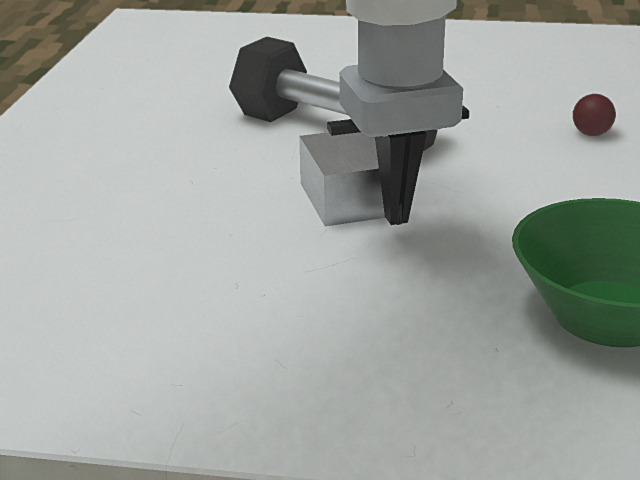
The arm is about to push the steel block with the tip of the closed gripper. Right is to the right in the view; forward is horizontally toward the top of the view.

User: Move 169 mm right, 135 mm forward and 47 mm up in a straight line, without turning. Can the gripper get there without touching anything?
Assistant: Yes
